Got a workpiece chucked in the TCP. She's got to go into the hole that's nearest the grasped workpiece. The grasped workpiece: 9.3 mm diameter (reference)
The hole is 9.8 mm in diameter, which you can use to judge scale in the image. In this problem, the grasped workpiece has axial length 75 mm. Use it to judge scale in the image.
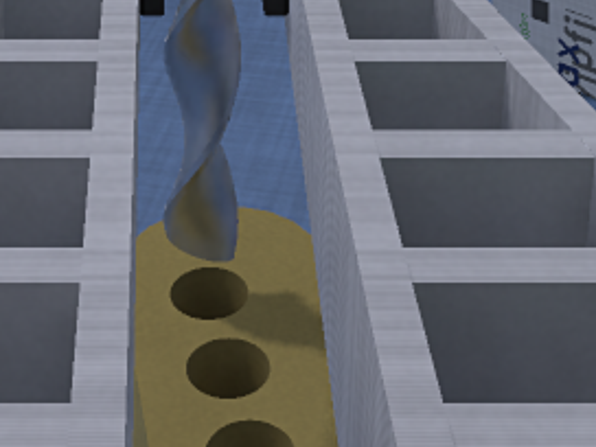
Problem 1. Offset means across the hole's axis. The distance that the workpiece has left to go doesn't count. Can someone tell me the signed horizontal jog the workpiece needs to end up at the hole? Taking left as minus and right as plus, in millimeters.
+0.9 mm
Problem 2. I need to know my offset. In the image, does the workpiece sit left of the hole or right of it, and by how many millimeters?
Left of it, 0.9 mm
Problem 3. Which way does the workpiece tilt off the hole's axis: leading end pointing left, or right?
left
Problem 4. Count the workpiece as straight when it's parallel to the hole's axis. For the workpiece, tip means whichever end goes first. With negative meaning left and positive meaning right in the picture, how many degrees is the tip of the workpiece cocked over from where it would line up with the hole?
-3°
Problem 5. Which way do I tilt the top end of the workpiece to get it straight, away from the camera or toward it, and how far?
Away from the camera, 4 degrees
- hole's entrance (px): (209, 292)
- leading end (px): (200, 245)
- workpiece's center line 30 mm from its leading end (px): (202, 34)
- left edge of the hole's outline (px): (170, 294)
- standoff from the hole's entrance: 6.8 mm
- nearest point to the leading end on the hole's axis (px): (207, 245)
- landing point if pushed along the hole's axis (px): (202, 293)
